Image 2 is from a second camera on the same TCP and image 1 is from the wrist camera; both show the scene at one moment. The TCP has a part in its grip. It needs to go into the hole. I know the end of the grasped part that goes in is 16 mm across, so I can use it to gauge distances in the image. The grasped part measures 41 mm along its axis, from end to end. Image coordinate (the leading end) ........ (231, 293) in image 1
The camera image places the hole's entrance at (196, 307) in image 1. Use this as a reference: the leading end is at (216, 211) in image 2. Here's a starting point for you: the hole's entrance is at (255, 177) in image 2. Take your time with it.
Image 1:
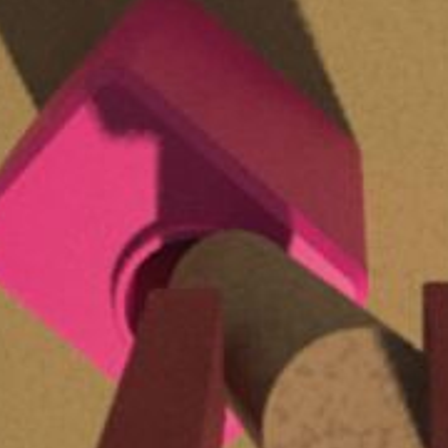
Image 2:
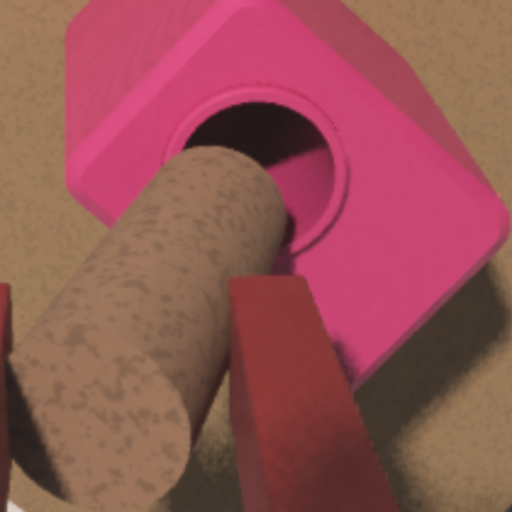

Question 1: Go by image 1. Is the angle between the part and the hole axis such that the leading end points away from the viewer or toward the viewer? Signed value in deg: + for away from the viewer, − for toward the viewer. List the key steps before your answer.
Leading end at (231, 293)
30 mm back along its center line: (316, 380)
If it were straight, that would be at (210, 410)
The difference has a component of 41.5 px toward the viewer
At about 9.84 px/mm, that's 41.5 / 9.84 = 4.2 mm
Its tail end leans asin(4.2 / 30) = 8° that way, so its leading end points away from the viewer
So: 8

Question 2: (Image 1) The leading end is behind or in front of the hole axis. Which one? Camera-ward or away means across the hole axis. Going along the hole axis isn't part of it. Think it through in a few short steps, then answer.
Image 1: leading end at (231, 293), hole at (196, 307)
Image 2: leading end at (216, 211), hole at (255, 177)
Let g be the gap along the axis, d the offset away from image 1's camera, and s the offset to the right in image 1
s ≈ 3.6 mm
In image 1 it looks -2.3 mm out along the axis: 0.38 g + 0.93 d - 0.02 s = -2.3
In image 2 it looks 2.2 mm out along the axis: 0.36 g - 0.81 d - 0.45 s = 2.2
Solving: g = 2.7 mm, d = -3.5 mm
So: In front

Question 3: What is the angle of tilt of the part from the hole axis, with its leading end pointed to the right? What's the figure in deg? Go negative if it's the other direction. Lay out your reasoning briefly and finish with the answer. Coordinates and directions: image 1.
Leading end at (231, 293)
30 mm back along its center line: (316, 380)
If it were straight, that would be at (210, 410)
The difference has a component of 98.0 px to the right
At about 10.56 px/mm, that's 98.0 / 10.56 = 9.3 mm
Its tail end leans asin(9.3 / 30) = 18° that way, so its leading end points to the left
So: -18

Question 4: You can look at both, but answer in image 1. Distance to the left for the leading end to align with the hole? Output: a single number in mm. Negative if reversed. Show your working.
Leading end at (231, 293), hole at (196, 307)
Gap along the axis ≈ 2.6 mm
Pushed straight in, it lands at (232, 285)
Its miss has a component of 31.2 px to the right
Scale that way ≈ 8.72 px/mm
Offset = 31.2 / 8.72 = 3.6 mm
So: 3.6

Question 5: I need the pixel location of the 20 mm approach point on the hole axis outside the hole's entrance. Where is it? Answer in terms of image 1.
(179, 380)

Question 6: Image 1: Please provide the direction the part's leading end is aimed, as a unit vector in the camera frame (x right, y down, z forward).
[-0.32, -0.13, 0.94]

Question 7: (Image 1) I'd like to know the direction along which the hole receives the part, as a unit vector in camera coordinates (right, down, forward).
[0.01, -0.21, 0.98]

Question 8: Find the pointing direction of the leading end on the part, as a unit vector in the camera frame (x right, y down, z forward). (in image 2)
[0.30, -0.32, 0.90]

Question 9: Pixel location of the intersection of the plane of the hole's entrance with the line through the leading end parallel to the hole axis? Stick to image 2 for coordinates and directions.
(214, 202)
